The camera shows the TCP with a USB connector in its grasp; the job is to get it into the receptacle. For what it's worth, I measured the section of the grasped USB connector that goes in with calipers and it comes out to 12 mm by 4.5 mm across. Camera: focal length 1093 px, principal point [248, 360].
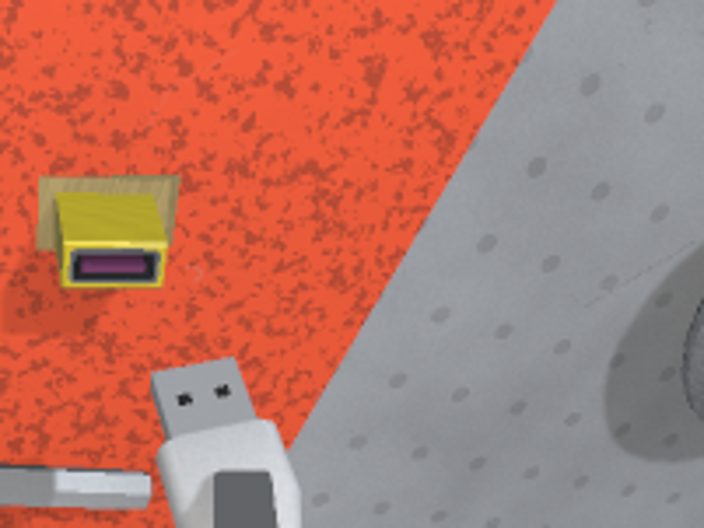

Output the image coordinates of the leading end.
[192, 373]
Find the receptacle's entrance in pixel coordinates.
[114, 266]
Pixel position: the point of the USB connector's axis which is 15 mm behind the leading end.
[221, 460]
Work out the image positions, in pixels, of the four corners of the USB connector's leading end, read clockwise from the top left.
[150, 371], [234, 355], [232, 375], [150, 391]
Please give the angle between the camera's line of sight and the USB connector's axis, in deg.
54°
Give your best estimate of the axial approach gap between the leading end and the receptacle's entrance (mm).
23.9 mm
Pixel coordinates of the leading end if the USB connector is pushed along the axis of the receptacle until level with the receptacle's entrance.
[165, 278]
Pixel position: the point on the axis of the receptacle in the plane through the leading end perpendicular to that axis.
[136, 362]
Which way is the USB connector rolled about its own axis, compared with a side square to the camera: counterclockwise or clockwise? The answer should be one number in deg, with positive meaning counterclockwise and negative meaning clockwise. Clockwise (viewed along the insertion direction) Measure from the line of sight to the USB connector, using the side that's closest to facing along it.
-13
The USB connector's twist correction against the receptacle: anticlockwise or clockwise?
The twist correction is clockwise.
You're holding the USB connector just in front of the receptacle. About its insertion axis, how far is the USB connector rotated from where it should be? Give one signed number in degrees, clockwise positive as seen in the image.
-8°
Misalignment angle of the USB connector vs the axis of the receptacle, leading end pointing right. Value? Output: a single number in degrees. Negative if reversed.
-3
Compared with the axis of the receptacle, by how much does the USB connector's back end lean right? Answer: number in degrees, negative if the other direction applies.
3
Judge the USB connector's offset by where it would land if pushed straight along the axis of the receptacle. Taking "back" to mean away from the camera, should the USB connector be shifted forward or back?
forward
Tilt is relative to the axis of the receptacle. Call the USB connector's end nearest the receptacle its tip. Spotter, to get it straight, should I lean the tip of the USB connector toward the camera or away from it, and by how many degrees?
Away from the camera, 14°
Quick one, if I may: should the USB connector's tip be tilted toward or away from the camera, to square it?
Away
